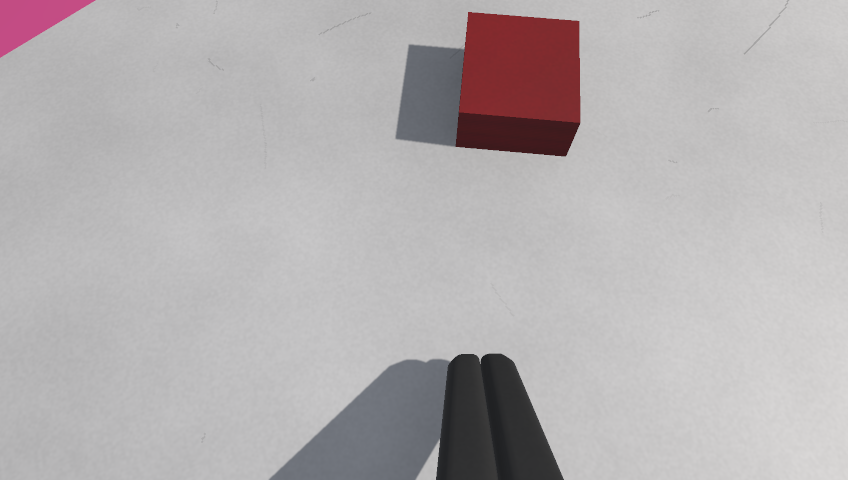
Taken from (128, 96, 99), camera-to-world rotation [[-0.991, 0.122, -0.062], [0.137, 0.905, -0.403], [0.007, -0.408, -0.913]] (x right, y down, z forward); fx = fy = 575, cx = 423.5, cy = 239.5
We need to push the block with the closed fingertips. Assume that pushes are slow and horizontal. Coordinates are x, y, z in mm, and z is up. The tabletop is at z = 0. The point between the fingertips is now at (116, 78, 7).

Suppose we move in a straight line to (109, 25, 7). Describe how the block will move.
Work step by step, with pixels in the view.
The push goes from (479, 365) to (468, 94).
In the view, it goes mostly up.
The center of mass is at (517, 84).
The push's line passes left of the center of mass.
Pushing up, left of the center of mass, turns it clockwise.
Answer: It slides, and turns clockwise by about 20° (seen from above).
